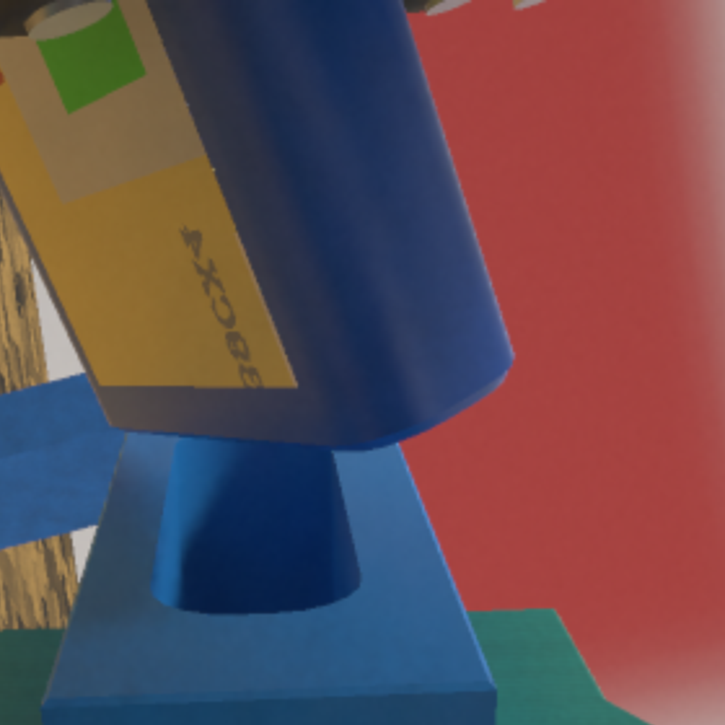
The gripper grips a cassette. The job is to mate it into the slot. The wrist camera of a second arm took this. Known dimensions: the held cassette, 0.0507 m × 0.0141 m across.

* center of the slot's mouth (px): [253, 501]
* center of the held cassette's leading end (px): [282, 405]
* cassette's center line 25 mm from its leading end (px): [150, 79]
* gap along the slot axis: 9.0 mm
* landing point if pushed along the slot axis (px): [285, 514]

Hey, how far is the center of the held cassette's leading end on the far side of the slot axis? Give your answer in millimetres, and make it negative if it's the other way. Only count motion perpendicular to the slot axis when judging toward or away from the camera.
-4.1

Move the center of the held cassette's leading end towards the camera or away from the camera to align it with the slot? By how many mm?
away, 4.1 mm

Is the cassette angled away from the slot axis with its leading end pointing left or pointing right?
right

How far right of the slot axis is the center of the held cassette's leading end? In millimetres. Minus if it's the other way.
2.6

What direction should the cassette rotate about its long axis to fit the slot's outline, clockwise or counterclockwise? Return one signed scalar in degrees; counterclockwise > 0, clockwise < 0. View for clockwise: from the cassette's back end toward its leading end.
-29

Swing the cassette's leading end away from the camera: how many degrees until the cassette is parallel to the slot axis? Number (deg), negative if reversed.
0
